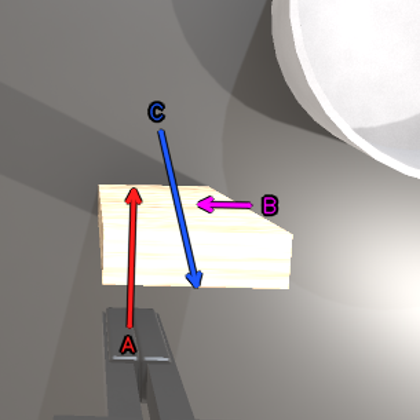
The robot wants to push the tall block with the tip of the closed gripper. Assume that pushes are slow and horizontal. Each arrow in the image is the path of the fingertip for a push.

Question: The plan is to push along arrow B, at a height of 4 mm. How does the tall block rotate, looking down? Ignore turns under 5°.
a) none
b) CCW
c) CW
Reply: a
